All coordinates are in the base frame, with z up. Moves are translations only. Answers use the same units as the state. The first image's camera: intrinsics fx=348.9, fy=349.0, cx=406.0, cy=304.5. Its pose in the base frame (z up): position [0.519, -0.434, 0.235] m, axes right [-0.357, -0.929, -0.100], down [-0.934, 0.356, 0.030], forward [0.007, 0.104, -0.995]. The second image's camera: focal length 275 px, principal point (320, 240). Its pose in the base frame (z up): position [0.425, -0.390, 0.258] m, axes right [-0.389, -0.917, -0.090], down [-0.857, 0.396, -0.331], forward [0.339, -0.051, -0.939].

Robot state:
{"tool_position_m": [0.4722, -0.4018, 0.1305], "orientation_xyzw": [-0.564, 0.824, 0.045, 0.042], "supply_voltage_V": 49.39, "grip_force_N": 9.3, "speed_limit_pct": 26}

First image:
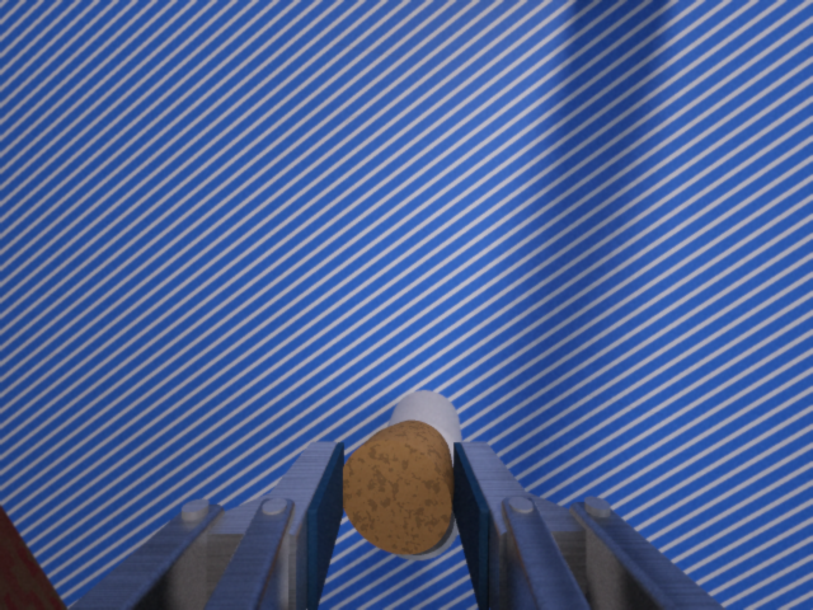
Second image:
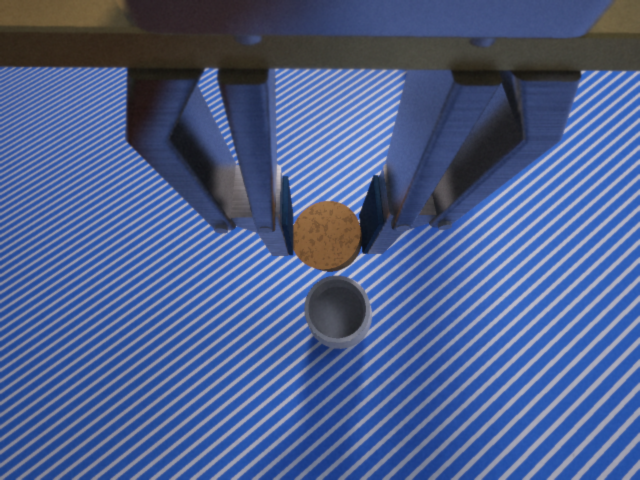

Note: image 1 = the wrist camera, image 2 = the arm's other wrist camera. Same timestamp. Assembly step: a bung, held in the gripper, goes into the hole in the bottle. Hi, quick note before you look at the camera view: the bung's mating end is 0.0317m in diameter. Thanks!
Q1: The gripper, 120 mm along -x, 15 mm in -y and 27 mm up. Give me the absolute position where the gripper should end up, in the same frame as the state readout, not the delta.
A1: [0.3522, -0.4168, 0.1575]
